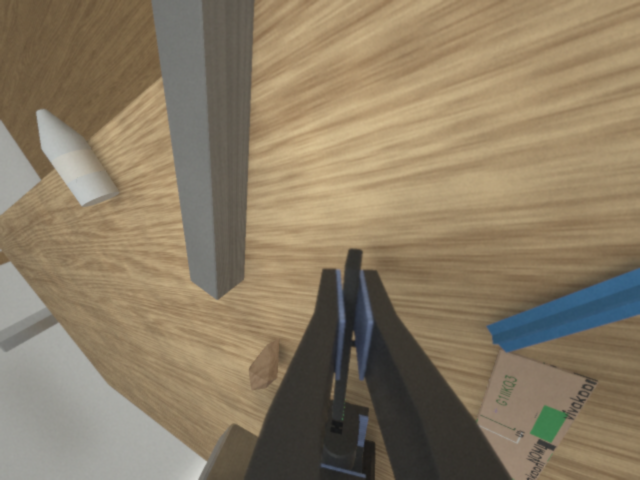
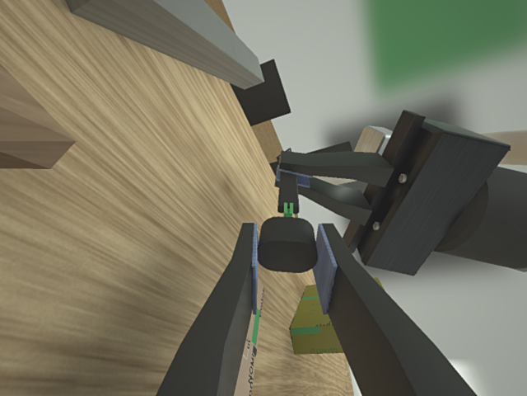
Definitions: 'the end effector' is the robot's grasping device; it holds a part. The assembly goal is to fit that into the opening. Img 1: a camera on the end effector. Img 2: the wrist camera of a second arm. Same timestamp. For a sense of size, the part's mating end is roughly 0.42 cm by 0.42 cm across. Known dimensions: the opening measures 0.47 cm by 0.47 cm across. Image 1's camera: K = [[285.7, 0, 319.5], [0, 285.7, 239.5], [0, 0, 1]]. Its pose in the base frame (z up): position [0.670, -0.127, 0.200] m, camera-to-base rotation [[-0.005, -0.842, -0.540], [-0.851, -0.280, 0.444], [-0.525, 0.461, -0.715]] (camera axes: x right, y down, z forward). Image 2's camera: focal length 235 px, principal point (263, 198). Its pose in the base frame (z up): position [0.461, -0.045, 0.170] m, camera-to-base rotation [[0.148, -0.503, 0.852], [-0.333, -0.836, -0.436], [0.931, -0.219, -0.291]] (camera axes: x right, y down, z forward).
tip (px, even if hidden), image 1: (338, 414)
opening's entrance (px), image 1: (336, 427)
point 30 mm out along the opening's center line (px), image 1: (341, 382)
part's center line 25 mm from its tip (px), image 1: (342, 375)
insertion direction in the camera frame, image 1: [-0.03, 0.87, 0.50]
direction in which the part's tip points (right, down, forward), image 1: [-0.03, 0.87, 0.50]
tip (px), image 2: (288, 216)
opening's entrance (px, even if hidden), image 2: (288, 228)
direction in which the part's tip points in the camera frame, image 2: [-0.09, 0.49, -0.87]
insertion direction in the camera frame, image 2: [-0.09, 0.49, -0.87]
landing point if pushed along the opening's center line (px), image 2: (288, 227)
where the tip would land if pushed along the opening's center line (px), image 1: (336, 426)
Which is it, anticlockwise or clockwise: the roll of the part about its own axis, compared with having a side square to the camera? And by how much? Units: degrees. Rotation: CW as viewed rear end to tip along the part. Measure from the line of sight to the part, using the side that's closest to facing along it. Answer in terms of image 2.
Can't tell exactly from this view: somewhere between 1.0° clockwise and 28.0° anticlockwise. A closer look or another angle would help.
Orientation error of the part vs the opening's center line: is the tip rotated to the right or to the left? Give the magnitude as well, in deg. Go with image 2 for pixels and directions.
0.1° right
